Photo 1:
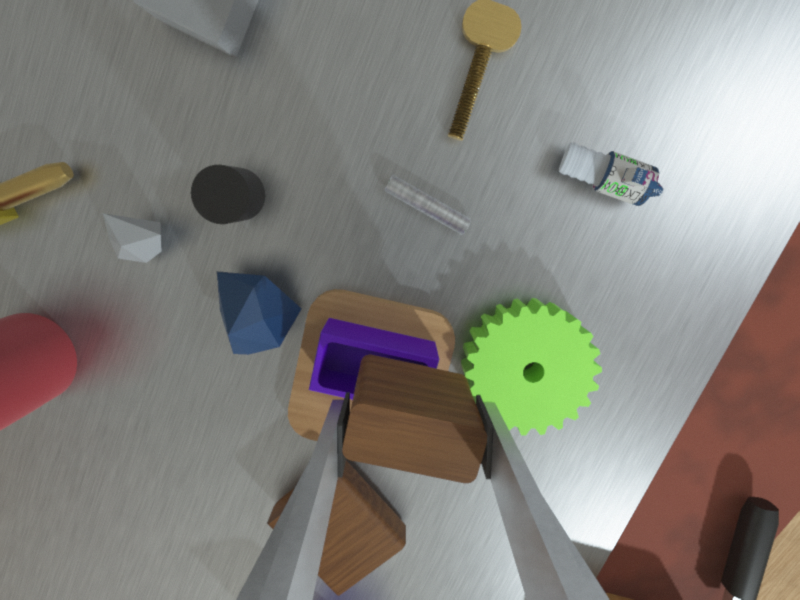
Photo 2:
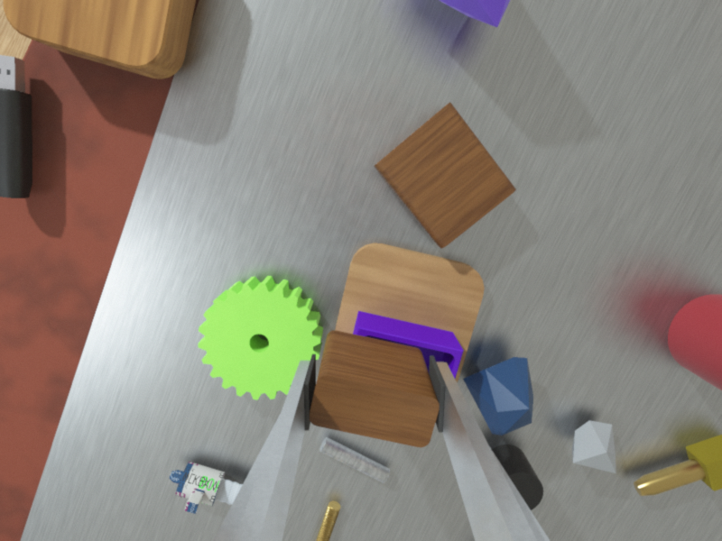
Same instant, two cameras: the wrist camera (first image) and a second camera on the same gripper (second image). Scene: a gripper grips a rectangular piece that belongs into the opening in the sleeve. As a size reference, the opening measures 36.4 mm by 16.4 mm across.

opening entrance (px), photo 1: [373, 375]
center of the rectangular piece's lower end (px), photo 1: [410, 386]
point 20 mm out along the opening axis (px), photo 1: [370, 397]
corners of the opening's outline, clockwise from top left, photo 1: [325, 340], [431, 364], [420, 408], [315, 385]
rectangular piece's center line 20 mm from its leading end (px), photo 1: [412, 411]
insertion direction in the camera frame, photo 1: [0.00, -0.20, 0.98]
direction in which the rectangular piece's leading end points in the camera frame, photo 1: [-0.01, -0.21, 0.98]
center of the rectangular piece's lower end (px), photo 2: [371, 359]
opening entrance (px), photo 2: [404, 364]
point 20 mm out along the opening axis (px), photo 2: [409, 387]
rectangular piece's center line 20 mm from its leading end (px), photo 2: [372, 381]
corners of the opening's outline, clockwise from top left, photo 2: [362, 333], [456, 354], [445, 394], [352, 373]
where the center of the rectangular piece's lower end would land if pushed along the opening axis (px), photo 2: [371, 356]
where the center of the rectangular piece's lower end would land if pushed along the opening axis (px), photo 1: [410, 383]

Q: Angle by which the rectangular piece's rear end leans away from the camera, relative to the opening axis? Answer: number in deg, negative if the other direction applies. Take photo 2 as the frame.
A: 0

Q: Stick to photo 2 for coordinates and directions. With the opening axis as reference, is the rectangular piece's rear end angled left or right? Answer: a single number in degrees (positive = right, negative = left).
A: 0

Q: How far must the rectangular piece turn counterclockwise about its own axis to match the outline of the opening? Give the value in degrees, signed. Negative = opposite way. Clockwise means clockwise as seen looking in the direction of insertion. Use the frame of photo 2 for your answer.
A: 0

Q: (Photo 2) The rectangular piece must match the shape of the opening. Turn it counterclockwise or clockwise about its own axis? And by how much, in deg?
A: 0°

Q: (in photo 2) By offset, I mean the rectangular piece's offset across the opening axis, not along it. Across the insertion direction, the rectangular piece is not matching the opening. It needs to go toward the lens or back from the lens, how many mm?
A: Back from the lens, 5 mm.

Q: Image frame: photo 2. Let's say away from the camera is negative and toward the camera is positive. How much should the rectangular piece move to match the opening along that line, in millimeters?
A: -5 mm

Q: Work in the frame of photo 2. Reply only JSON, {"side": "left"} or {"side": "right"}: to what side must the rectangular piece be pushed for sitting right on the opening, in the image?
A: {"side": "right"}

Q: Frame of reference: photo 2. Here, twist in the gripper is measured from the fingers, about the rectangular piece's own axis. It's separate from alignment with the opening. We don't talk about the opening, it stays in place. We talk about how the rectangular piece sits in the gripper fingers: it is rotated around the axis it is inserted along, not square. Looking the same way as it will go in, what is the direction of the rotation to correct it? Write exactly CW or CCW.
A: CCW

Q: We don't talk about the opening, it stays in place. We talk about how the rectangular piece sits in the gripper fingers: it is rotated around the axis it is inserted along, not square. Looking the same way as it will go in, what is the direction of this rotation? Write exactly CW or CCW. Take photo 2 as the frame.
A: CW
